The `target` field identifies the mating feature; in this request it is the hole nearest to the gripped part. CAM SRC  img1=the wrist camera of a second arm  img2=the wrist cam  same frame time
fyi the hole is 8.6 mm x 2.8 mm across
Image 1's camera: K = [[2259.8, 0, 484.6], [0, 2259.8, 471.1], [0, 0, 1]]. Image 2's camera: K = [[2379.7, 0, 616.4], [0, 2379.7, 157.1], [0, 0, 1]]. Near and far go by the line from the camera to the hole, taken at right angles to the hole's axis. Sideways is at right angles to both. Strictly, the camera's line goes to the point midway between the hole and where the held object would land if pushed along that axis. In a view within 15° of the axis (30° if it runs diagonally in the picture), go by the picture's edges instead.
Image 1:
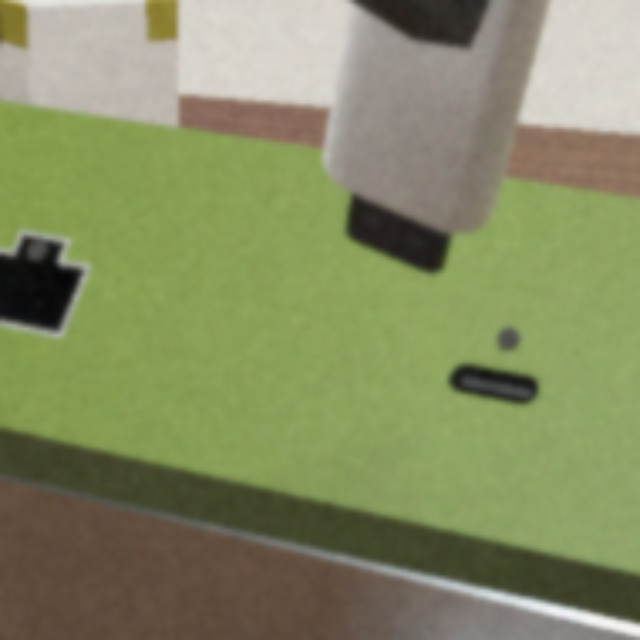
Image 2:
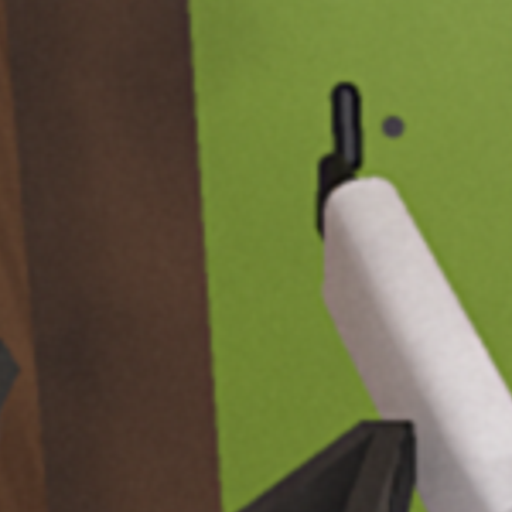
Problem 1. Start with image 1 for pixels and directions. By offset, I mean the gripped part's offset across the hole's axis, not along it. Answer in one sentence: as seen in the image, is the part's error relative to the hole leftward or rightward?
Its error is rightward.
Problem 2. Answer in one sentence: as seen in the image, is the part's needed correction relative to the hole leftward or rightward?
Its needed correction is leftward.
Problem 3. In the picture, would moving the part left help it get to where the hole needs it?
Yes
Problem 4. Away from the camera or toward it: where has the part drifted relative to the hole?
Away from it
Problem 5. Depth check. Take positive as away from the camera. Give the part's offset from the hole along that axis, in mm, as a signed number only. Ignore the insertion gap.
+0.7
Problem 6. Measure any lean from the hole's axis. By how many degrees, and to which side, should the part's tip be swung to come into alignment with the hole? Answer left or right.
32 degrees, right
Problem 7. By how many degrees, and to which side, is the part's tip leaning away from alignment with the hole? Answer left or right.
32 degrees, left
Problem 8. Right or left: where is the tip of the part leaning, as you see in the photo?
left
